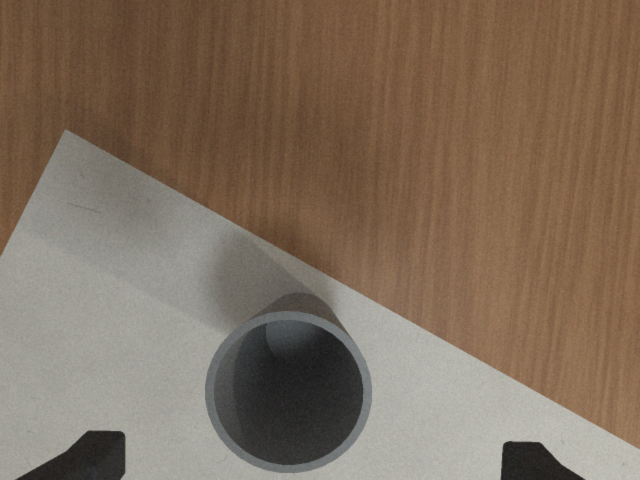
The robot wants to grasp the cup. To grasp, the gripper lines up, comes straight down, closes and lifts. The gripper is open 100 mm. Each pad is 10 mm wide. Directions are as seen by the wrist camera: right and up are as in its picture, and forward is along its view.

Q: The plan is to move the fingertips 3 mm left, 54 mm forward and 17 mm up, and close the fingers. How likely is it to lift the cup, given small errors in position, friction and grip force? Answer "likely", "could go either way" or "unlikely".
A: could go either way

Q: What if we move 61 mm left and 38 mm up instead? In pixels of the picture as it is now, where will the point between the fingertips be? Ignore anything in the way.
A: [86, 316]

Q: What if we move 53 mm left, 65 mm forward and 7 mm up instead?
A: [191, 361]

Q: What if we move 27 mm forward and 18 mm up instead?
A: [314, 362]

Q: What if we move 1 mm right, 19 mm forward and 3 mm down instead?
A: [318, 433]

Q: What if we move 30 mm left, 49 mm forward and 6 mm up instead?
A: [238, 374]

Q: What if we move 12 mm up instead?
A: [313, 414]

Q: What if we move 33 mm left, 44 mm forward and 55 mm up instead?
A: [228, 247]

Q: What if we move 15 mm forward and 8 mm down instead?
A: [314, 457]
